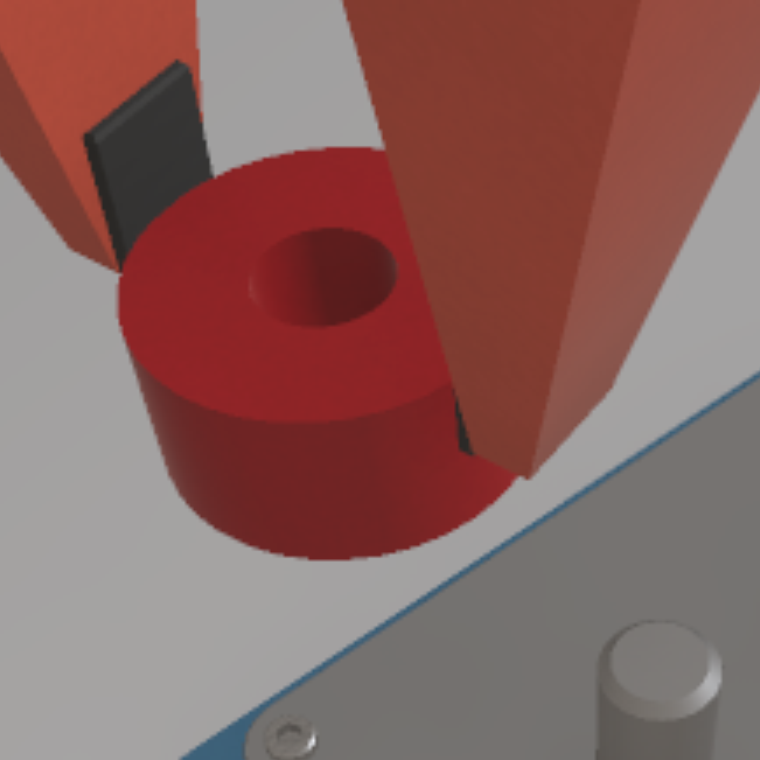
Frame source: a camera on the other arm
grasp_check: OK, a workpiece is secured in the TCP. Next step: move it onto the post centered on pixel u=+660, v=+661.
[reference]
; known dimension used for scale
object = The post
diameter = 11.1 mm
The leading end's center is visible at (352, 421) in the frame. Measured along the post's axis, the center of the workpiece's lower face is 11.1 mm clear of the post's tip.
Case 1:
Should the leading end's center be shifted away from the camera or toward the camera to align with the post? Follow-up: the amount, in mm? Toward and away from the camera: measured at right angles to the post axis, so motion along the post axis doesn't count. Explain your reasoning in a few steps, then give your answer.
Leading end at (352, 421), post at (660, 661)
Gap along the axis ≈ 11.1 mm
Pushed straight on, it lands at (365, 509)
Its miss has a component of 165.7 px away from the camera
Scale that way ≈ 8.63 px/mm
Offset = 165.7 / 8.63 = 19.2 mm
Answer: 19.2 mm toward
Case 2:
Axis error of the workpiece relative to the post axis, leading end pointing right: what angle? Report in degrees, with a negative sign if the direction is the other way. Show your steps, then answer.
Leading end at (352, 421)
10 mm back along its center line: (333, 328)
If it were straight, that would be at (338, 331)
The difference has a component of 4.9 px left
At about 12.23 px/mm, that's 4.9 / 12.23 = 0.4 mm
Its back end leans asin(0.4 / 10) = 2° that way, so its leading end points right
Answer: 2
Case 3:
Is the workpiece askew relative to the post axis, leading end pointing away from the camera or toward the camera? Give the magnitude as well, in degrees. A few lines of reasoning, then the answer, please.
If it were straight, the workpiece would be seen about 45° from end-on
It's seen about 48° from end-on
Its back end leans 48 - 45 = 3° away from the camera, so its leading end points toward the camera
Answer: 3° toward
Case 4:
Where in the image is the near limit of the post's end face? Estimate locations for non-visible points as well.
(664, 701)
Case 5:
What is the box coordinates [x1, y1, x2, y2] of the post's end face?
[610, 622, 709, 701]
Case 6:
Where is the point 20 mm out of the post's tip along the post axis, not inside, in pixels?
(669, 503)
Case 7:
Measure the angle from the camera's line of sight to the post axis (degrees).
38
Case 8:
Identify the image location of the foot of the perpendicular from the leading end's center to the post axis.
(665, 578)
